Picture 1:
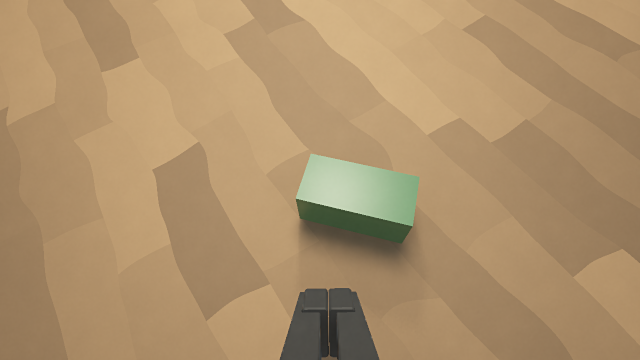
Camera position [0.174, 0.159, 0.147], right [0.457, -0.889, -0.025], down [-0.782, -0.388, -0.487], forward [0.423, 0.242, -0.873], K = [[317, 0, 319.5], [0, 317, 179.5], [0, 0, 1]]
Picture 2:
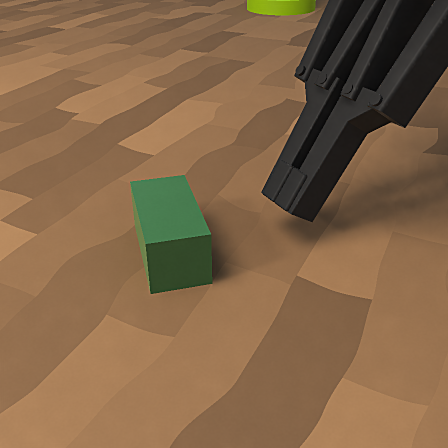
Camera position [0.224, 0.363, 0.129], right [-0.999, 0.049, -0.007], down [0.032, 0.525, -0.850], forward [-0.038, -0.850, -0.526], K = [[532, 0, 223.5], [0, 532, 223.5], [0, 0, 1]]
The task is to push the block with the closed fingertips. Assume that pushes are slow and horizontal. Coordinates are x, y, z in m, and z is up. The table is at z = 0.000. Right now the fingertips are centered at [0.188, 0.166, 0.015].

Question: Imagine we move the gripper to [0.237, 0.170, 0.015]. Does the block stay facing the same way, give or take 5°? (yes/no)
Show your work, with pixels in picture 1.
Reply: The push goes from [328, 309] to [369, 203].
In picture 1, it goes mostly up.
The center of mass is at [356, 198].
The push's line passes right of the center of mass.
Pushing up, right of the center of mass, turns it counterclockwise.
Answer: no

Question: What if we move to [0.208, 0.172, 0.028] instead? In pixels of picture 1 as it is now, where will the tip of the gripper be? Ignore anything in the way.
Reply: [338, 247]

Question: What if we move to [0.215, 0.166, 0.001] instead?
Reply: [354, 258]

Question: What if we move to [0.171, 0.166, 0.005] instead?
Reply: [309, 353]

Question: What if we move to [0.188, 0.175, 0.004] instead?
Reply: [311, 303]

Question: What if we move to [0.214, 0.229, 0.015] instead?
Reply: [233, 193]
